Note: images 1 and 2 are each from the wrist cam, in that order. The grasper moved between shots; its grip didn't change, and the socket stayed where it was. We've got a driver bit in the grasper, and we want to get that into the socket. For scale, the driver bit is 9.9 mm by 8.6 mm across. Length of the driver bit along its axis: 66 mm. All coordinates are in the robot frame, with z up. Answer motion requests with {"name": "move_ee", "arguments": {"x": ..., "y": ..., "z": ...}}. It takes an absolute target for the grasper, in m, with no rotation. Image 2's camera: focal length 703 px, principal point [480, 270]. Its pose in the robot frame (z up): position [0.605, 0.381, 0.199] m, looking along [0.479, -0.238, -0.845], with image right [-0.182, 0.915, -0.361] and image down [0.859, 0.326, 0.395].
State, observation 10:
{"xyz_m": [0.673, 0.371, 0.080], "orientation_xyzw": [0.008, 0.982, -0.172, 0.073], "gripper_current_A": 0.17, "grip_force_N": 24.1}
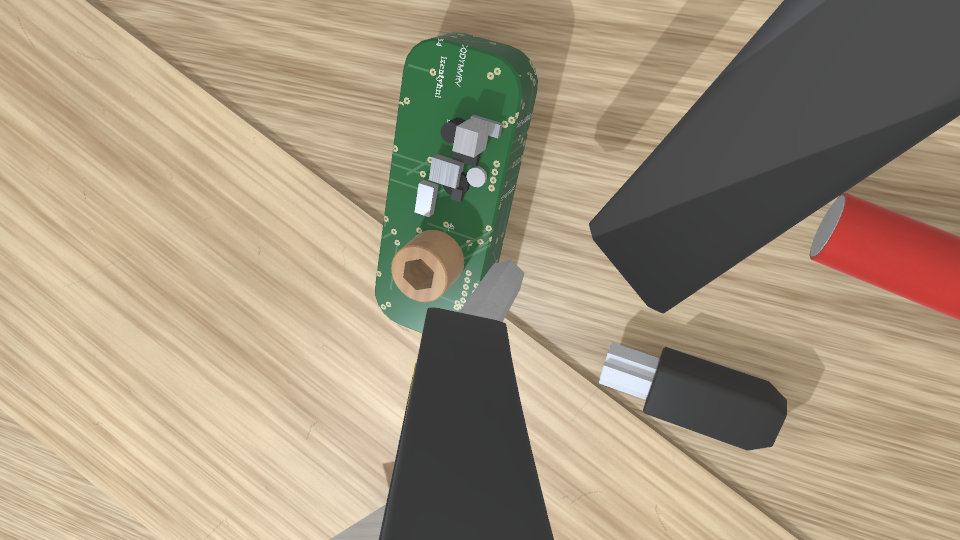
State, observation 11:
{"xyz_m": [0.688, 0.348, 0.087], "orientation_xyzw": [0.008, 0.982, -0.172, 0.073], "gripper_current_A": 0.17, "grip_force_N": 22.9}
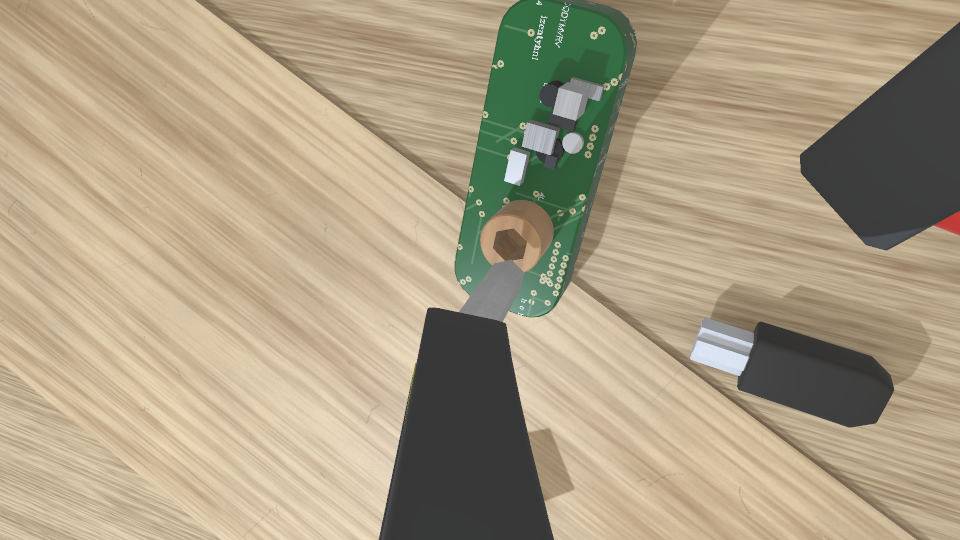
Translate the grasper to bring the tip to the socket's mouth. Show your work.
Now at [0.688, 0.348, 0.087]
Move by [-0.004, -0.004, -0.009]
x: 0.688 - 0.004 = 0.684
y: 0.348 - 0.004 = 0.344
z: 0.087 - 0.009 = 0.078
Answer: {"name": "move_ee", "arguments": {"x": 0.684, "y": 0.344, "z": 0.078}}

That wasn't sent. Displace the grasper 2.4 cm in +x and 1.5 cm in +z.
{"name": "move_ee", "arguments": {"x": 0.712, "y": 0.348, "z": 0.102}}
